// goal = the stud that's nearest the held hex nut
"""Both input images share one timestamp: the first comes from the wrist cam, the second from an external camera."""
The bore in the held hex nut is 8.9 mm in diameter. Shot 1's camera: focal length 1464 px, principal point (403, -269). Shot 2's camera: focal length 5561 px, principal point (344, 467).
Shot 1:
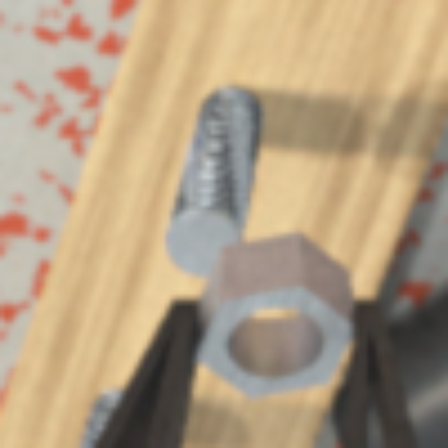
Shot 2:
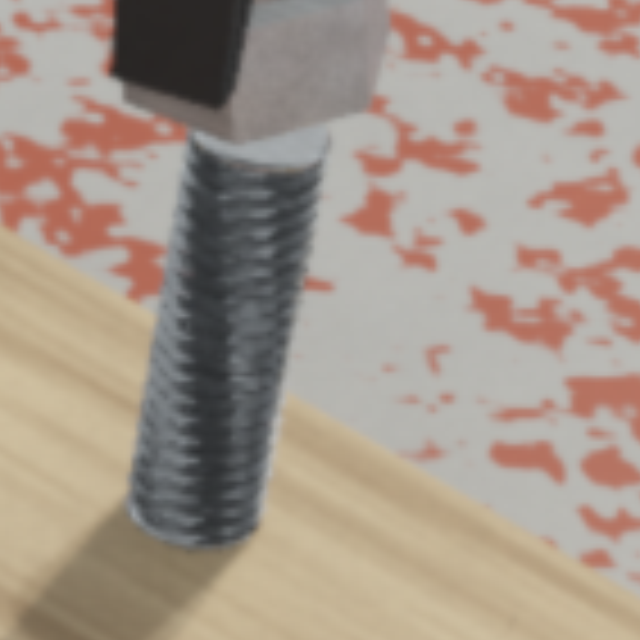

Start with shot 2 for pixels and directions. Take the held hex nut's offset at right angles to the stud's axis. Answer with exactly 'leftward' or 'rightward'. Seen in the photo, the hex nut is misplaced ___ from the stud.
leftward

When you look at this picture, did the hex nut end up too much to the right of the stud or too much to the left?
left

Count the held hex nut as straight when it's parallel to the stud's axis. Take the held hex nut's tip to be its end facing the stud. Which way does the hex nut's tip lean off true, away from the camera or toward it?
Away

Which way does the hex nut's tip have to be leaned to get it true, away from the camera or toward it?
Toward

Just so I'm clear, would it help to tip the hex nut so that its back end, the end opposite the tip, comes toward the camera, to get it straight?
No

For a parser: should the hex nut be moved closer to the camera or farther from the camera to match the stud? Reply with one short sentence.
It should be moved farther from the camera.

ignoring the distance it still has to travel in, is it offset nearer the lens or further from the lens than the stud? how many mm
nearer the lens, 8 mm

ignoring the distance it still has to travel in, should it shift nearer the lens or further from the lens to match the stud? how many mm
further from the lens, 8 mm

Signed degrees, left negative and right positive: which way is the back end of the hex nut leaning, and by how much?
-13°

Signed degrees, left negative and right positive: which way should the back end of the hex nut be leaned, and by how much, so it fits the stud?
+13°
